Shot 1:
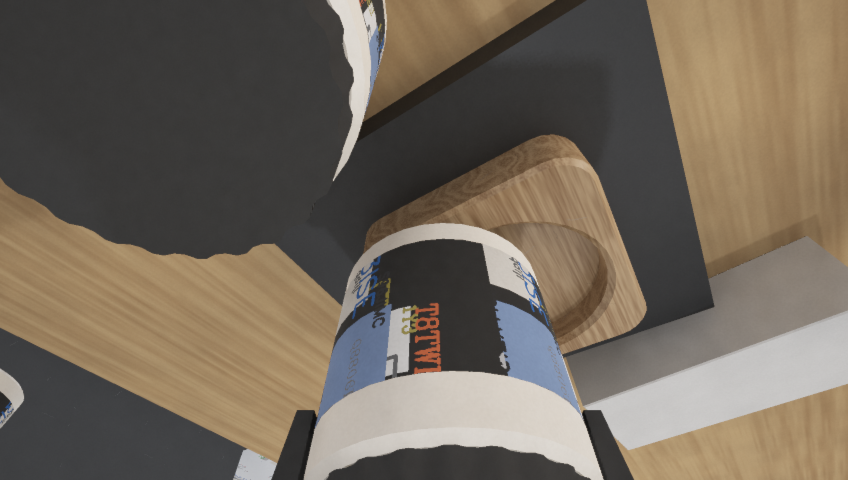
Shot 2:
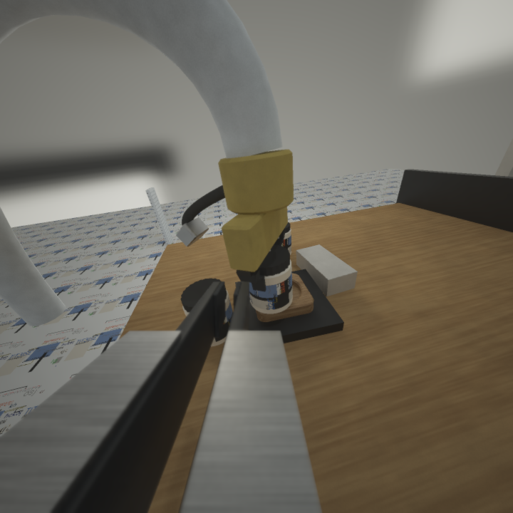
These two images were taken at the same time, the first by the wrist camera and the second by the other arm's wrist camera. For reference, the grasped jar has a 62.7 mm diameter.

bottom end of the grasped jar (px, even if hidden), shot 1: x=441, y=296
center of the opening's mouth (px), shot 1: x=517, y=299
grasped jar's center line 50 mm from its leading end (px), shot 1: x=448, y=448
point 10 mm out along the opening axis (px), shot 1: x=523, y=321
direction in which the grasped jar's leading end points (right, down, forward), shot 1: [0.00, -0.60, 0.80]
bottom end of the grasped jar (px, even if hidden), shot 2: x=271, y=298
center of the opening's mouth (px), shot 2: x=280, y=289
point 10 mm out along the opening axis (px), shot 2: x=280, y=284
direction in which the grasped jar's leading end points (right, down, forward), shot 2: [0.13, 0.86, 0.50]
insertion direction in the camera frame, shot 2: [0.11, 0.86, 0.50]
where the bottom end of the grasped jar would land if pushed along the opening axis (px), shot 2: x=271, y=300
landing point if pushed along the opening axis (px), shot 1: x=440, y=286

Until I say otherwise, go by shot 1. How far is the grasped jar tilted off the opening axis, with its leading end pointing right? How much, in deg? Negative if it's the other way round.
0

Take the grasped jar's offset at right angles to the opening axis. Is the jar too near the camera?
Yes

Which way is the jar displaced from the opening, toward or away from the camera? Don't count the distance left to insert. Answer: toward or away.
toward

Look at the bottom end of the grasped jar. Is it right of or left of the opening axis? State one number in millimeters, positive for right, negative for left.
-25.7
